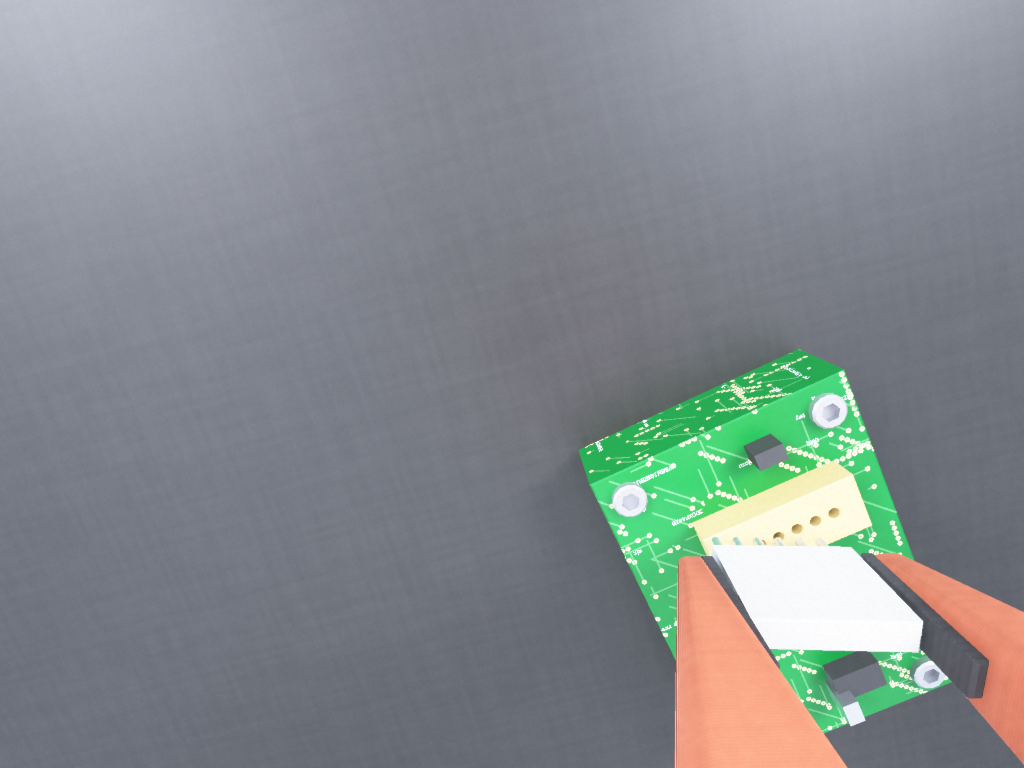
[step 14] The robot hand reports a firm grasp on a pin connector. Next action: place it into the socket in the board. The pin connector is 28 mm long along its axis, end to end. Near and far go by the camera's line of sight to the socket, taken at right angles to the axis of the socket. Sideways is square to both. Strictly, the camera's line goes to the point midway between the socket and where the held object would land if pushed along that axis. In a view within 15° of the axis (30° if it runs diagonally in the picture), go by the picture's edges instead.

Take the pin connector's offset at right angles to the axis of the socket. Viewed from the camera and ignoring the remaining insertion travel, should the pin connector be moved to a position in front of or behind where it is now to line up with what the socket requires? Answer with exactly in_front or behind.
behind
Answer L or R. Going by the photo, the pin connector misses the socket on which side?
L
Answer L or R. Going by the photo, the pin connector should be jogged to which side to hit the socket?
R
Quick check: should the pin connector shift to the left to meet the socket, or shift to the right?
It should shift to the right.
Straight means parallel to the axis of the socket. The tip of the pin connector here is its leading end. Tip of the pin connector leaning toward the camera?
No
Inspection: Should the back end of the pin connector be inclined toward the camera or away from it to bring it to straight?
The back end should be inclined 3.9° away from the camera.
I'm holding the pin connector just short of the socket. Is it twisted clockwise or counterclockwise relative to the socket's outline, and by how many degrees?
Clockwise, 25.2 degrees.
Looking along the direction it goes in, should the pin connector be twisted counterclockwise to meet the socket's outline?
Yes.
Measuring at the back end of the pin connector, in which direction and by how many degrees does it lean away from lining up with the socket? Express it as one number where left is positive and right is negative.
+1.8°
